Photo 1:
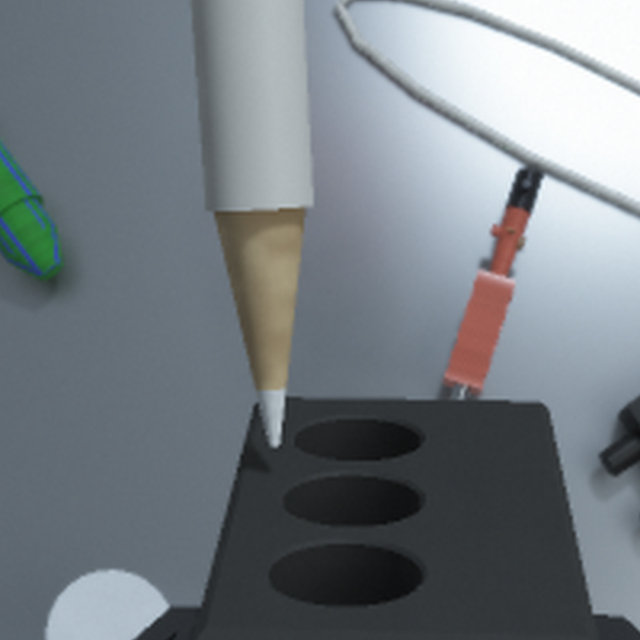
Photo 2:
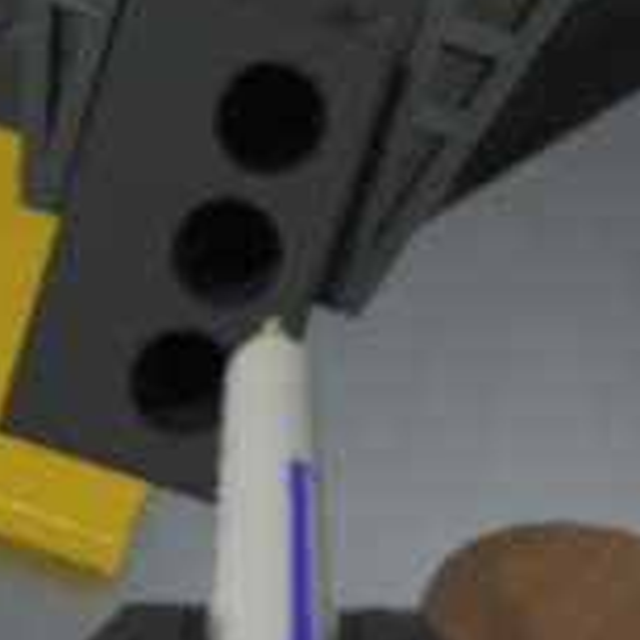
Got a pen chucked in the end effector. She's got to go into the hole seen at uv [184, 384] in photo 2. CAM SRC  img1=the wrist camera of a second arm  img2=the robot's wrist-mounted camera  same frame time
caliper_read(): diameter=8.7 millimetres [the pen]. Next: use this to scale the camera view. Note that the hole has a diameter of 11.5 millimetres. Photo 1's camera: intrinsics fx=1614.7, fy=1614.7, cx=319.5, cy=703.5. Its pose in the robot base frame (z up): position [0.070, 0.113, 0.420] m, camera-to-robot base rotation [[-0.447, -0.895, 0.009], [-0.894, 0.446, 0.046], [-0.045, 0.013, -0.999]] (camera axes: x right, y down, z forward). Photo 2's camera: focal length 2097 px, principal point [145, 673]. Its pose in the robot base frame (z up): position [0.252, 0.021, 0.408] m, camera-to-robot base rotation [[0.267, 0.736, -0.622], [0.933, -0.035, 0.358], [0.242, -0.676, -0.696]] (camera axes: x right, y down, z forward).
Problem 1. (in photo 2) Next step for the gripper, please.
Tilt the pen's rear end 11° toward the top of the picture, pivoting on its leading end. Move the pen 9.3 mm to the left and 6.8 mm toward the bottom of the picture. Then push it straight in.
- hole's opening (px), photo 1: [357, 436]
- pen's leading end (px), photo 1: [274, 445]
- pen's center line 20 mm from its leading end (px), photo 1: [259, 197]
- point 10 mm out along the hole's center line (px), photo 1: [358, 327]
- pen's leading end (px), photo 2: [273, 322]
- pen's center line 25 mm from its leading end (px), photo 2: [272, 400]
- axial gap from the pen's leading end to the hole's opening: 2.5 mm
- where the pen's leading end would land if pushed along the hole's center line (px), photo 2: [273, 320]
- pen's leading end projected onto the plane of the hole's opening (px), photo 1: [274, 473]
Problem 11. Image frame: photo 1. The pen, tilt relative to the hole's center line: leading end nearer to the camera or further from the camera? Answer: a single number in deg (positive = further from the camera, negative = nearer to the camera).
-11
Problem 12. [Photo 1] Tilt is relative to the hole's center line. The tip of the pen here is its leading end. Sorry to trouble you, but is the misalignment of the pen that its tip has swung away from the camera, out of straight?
No
